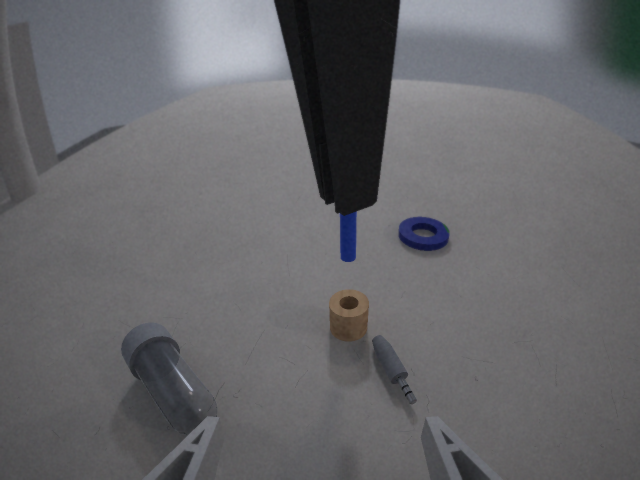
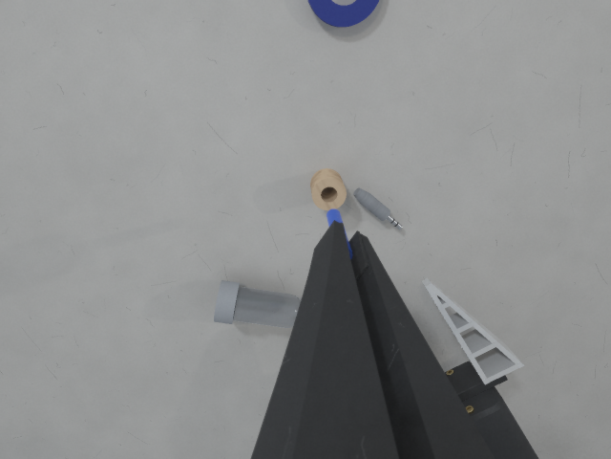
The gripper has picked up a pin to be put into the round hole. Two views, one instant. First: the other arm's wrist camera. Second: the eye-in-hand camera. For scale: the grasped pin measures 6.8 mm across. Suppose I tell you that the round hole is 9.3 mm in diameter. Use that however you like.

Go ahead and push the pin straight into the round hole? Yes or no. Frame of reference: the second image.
Yes. It's lined up and straight, so slide it straight in.
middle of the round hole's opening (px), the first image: [349, 302]
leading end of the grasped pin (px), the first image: [348, 257]
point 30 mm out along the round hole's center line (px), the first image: [349, 252]
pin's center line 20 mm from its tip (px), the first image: [348, 217]
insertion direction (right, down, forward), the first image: [0.04, 0.83, 0.56]
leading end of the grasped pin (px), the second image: [333, 215]
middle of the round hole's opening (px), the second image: [329, 194]
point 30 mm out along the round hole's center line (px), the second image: [335, 217]
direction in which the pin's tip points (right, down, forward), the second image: [-0.04, -0.44, 0.90]
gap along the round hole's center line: 27 mm
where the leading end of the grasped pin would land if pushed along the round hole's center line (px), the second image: [328, 195]
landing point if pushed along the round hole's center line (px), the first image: [347, 302]
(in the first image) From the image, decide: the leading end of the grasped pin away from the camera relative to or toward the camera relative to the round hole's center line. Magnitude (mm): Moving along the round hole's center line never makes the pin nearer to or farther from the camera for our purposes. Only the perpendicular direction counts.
0 mm
